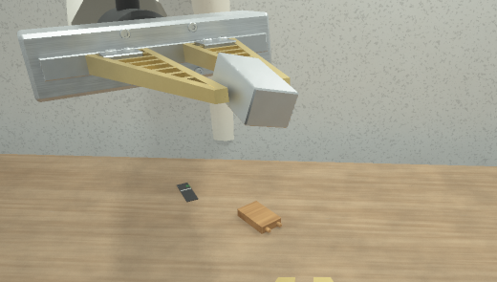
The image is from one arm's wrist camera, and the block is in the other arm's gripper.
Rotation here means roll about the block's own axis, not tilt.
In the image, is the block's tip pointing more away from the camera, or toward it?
Toward

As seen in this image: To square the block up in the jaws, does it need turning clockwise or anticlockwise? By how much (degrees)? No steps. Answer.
16° anticlockwise
